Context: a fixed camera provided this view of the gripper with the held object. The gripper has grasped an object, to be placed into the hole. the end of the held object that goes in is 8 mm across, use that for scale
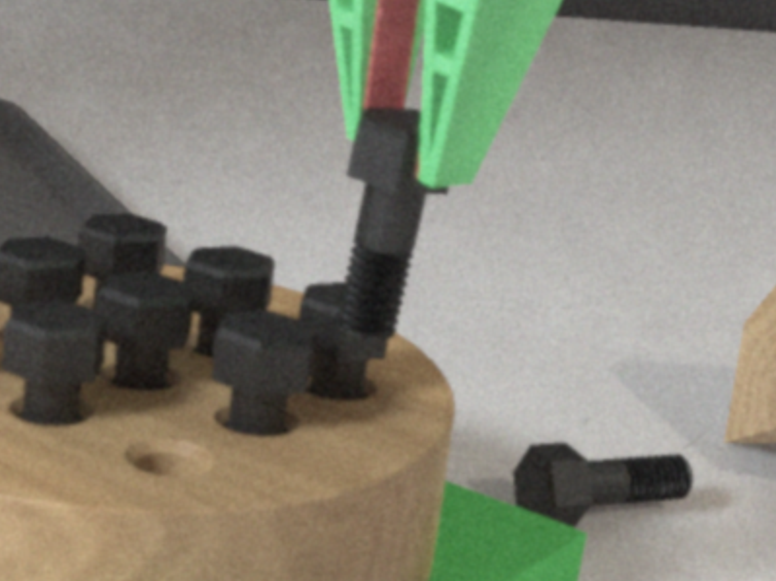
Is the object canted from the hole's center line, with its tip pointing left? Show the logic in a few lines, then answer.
Tip at (365, 330)
20 mm back along its center line: (397, 181)
If it were straight, that would be at (384, 179)
The difference has a component of 13.1 px right
At about 8.15 px/mm, that's 13.1 / 8.15 = 1.6 mm
Its back end leans asin(1.6 / 20) = 5° that way, so its tip points left
Final answer: Yes

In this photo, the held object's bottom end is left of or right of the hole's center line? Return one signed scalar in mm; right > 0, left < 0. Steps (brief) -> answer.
Tip at (365, 330), hole at (168, 457)
Gap along the axis ≈ 15.5 mm
Pushed straight in, it lands at (351, 439)
Its miss has a component of 179.2 px right
Scale that way ≈ 7.71 px/mm
Offset = 179.2 / 7.71 = 23.2 mm
Final answer: 23.2

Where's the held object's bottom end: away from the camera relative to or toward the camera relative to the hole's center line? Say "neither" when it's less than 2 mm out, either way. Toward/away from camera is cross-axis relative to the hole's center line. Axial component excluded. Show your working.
Tip at (365, 330), hole at (168, 457)
Gap along the axis ≈ 15.5 mm
Pushed straight in, it lands at (351, 439)
Its miss has a component of 36.1 px away from the camera
Scale that way ≈ 3.07 px/mm
Offset = 36.1 / 3.07 = 11.8 mm
Final answer: Away

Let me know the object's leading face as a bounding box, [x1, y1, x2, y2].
[335, 318, 394, 341]

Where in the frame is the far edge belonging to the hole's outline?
(171, 443)

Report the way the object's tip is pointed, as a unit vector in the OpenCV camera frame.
[-0.12, 0.89, 0.45]
